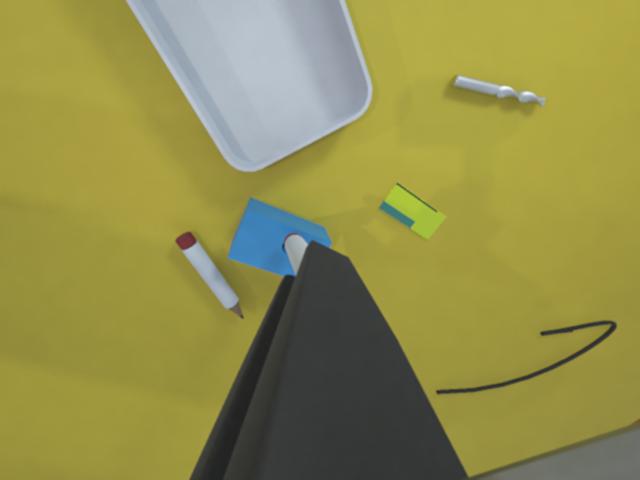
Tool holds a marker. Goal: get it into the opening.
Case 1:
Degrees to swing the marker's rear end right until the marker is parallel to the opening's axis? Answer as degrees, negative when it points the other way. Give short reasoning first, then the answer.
Leading end at [293, 242]
30 mm back along its center line: [299, 252]
If it were straight, that would be at [297, 265]
The difference has a component of 3.9 px right
At about 1.8 px/mm, that's 3.9 / 1.8 = 2.2 mm
Its rear end leans asin(2.2 / 30) = 4° that way, so its leading end points left
=> -4
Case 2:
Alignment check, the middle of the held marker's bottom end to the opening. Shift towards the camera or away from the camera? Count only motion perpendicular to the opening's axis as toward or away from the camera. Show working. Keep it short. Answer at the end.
Leading end at [293, 242], opening at [292, 246]
Gap along the axis ≈ 11.5 mm
Pushed straight in, it lands at [291, 234]
Its miss has a component of 11.7 px towards the camera
Scale that way ≈ 1.28 px/mm
Offset = 11.7 / 1.28 = 9.1 mm
=> Away
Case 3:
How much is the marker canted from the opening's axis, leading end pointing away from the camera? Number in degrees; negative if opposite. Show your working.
Leading end at [293, 242]
30 mm back along its center line: [299, 252]
If it were straight, that would be at [297, 265]
The difference has a component of 11.6 px towards the camera
At about 1.56 px/mm, that's 11.6 / 1.56 = 7.4 mm
Its rear end leans asin(7.4 / 30) = 14° that way, so its leading end points away from the camera
=> 14
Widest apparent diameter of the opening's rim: 20 px
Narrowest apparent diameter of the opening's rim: 18 px
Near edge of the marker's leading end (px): [291, 234]
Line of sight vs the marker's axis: 13°
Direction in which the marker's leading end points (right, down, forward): [-0.18, -0.16, 0.97]
